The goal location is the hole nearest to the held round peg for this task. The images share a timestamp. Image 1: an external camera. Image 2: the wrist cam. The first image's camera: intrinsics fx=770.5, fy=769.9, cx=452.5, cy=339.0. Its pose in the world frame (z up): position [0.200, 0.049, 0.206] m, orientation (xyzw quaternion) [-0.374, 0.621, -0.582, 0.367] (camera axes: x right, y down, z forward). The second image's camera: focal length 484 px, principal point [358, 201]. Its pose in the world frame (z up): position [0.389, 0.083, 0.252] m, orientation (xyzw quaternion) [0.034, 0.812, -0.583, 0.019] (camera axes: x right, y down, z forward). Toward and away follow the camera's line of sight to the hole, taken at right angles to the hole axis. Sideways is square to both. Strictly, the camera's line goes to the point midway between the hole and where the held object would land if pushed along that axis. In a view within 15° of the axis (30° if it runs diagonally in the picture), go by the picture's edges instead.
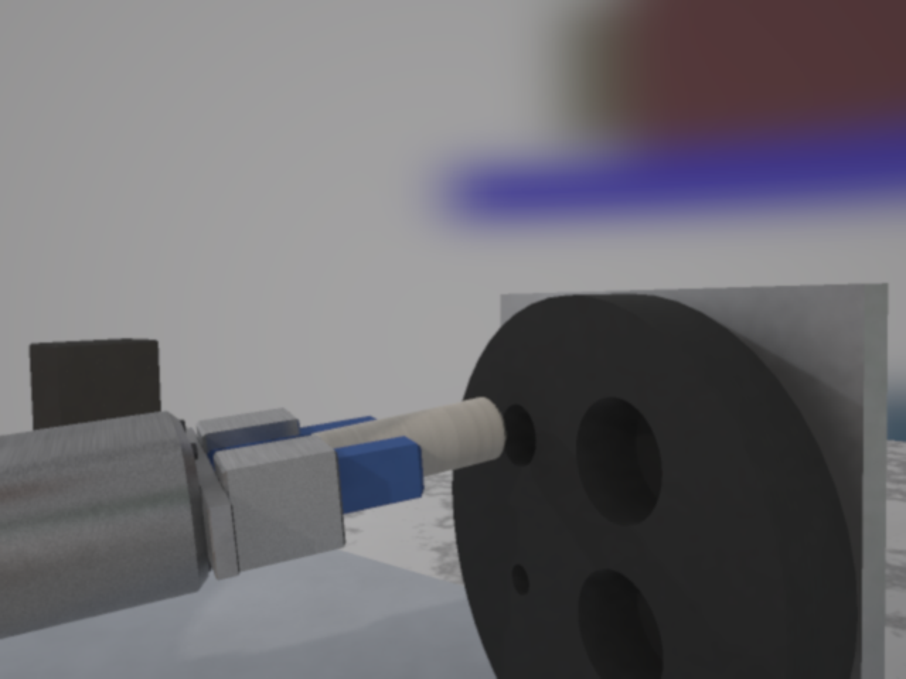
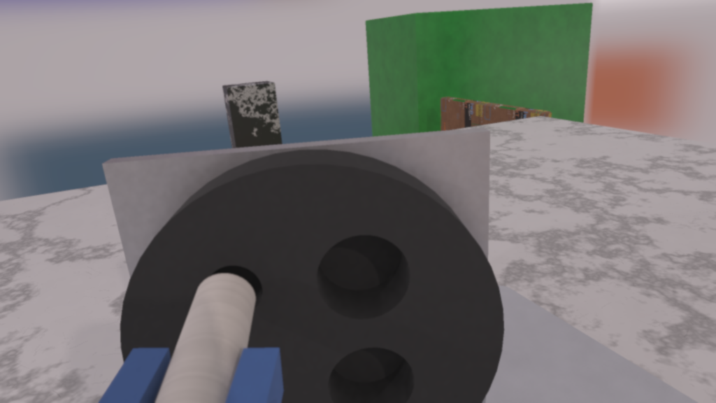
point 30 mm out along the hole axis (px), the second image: [219, 331]

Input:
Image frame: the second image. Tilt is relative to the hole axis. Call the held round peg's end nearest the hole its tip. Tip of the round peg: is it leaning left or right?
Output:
Left.
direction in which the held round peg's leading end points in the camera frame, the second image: [-0.09, -0.41, 0.91]
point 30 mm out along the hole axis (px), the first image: [446, 444]
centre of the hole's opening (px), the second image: [234, 290]
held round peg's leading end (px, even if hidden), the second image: [226, 295]
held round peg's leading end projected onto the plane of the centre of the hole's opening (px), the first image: [517, 424]
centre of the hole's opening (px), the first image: [518, 435]

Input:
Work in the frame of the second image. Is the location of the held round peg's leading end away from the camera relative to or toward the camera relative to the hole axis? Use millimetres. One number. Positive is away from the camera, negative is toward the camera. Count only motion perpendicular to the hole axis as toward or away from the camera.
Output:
-4

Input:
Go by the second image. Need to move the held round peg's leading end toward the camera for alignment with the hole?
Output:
no
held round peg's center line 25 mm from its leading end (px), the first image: [431, 441]

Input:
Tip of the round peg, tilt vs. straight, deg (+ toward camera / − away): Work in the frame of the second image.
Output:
5°

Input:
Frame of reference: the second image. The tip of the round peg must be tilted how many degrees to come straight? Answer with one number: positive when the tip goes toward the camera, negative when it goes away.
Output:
-5°
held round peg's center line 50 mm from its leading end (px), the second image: [200, 392]
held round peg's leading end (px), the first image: [491, 427]
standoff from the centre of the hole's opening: 11 mm
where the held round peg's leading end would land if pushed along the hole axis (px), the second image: [231, 281]
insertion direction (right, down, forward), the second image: [-0.07, -0.32, 0.95]

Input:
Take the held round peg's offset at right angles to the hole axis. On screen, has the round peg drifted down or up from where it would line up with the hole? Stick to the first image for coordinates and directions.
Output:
Up

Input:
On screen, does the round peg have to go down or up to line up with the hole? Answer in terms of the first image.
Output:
Down
